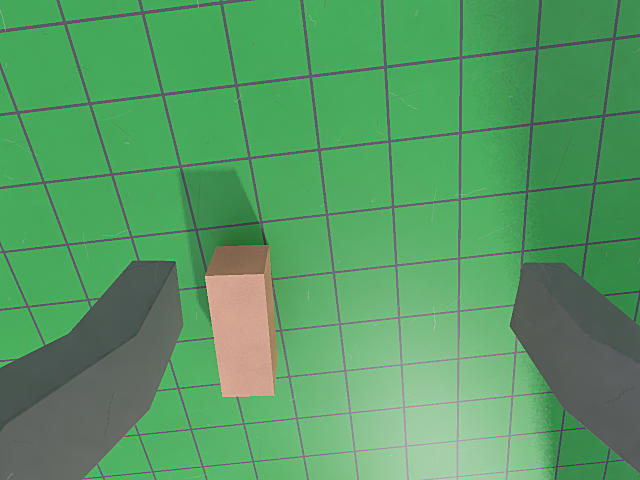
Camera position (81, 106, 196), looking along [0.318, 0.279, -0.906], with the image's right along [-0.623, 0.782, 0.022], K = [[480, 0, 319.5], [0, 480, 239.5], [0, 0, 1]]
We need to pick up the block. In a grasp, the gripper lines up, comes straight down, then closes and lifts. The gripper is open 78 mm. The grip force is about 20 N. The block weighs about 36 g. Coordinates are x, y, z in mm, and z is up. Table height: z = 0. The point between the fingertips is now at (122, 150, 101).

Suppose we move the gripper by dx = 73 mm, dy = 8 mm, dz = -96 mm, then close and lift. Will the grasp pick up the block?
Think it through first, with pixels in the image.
Open fingertips: (162, 301) and (330, 301)
Their height above the table: 5 mm
Way in: clear.
The fingers overlap it by 23 mm from their tips.
Width at the pads: 24 mm
Once gripped, the pads press on it head-on.
Weight: about 36 g
Center of mass: (245, 321), 5 mm horizontally from the middle of where it's gripped
The pads can hold that.
Answer: Yes
